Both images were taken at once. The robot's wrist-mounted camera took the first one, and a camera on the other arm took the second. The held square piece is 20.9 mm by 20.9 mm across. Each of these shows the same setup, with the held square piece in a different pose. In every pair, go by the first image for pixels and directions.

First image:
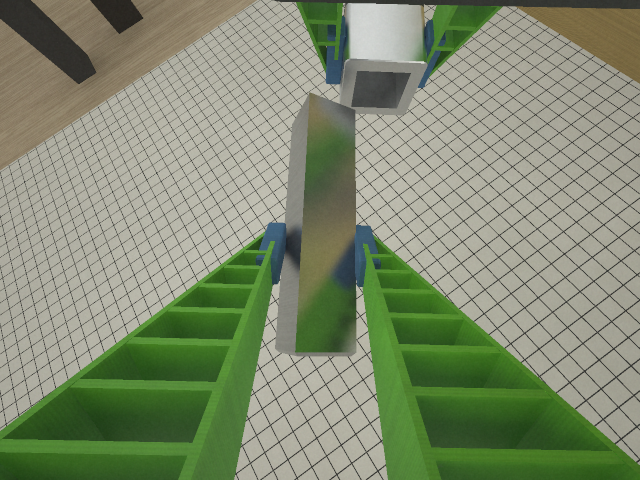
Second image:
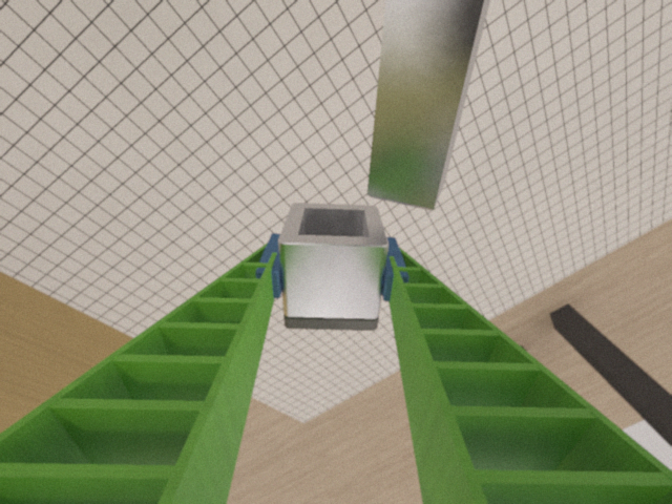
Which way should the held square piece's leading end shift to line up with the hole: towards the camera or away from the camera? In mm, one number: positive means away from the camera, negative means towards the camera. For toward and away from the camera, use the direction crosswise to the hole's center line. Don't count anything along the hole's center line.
-3.4
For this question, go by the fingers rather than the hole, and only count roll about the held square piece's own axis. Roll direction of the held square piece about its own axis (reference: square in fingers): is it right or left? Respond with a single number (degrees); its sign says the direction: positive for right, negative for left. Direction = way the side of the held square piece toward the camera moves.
+24
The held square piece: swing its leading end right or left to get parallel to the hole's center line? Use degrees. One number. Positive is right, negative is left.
0
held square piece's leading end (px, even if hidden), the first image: (322, 115)
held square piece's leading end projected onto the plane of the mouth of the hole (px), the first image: (323, 98)

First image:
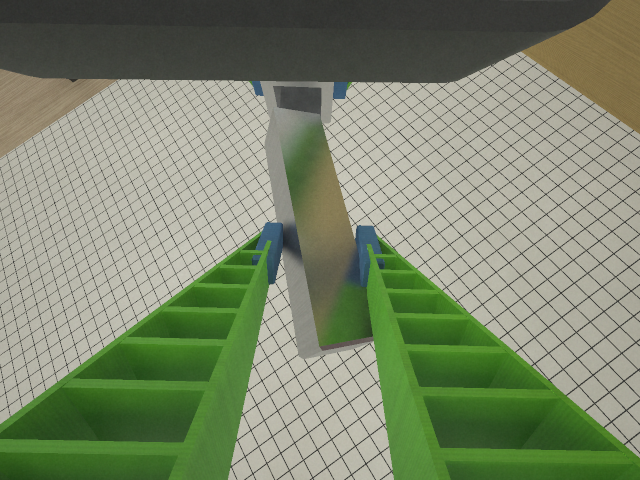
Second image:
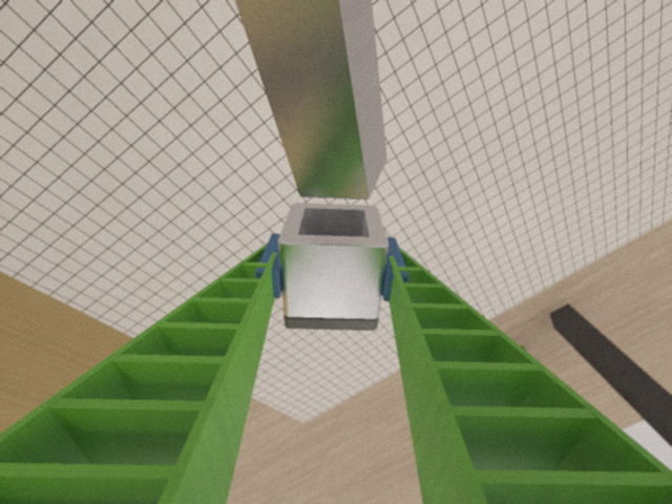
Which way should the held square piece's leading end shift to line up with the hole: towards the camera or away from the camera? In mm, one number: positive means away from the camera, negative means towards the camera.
+0.9
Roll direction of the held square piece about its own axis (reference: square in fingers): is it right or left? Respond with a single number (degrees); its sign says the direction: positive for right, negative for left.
+19
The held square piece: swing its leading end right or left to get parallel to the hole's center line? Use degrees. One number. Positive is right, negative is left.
+12
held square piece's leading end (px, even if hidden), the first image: (290, 127)
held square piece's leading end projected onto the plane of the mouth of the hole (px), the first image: (292, 101)

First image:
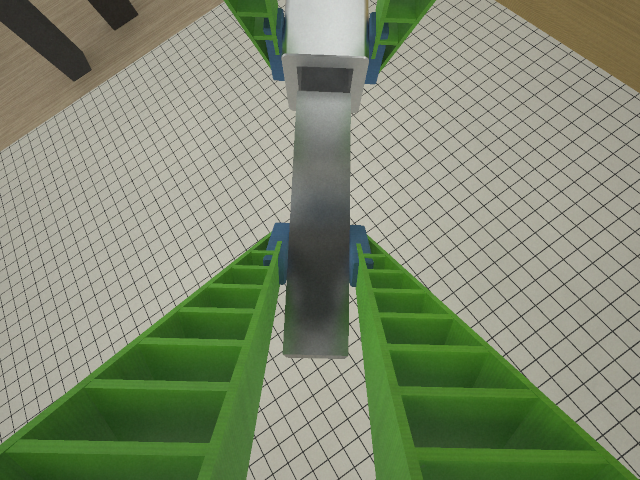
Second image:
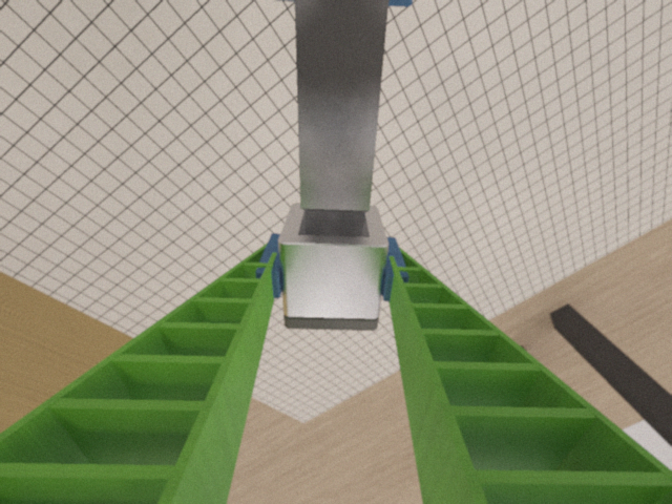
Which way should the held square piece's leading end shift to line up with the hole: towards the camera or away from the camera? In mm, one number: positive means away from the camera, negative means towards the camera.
-5.1
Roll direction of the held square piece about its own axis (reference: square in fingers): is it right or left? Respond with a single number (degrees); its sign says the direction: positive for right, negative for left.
0
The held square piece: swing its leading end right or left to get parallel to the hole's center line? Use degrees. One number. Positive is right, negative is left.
0
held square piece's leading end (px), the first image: (323, 106)
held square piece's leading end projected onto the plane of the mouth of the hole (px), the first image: (323, 96)

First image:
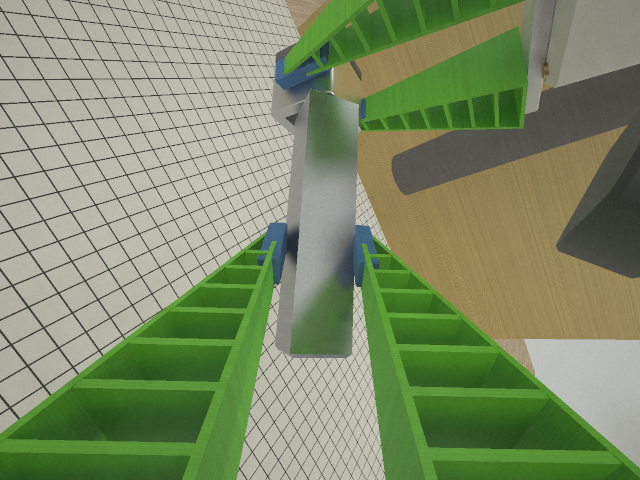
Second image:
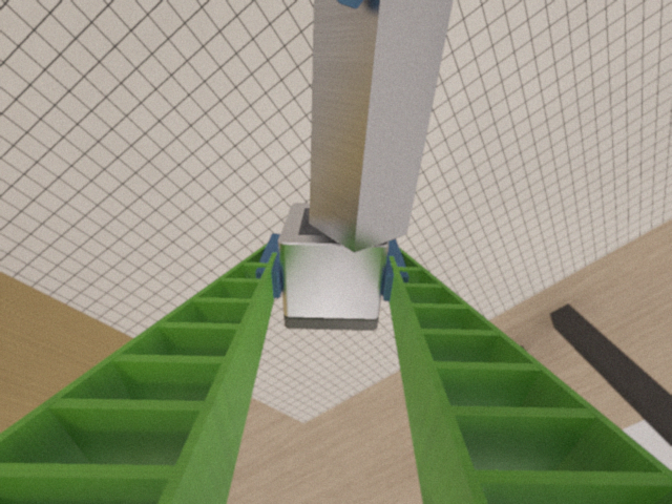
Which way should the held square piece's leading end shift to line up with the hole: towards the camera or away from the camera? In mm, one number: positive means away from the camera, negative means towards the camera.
+10.6
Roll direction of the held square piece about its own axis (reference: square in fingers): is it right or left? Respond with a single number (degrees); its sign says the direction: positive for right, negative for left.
+20
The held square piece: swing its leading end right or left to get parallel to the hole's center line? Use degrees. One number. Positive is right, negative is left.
-1
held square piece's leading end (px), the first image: (325, 110)
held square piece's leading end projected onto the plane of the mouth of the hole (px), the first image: (325, 109)
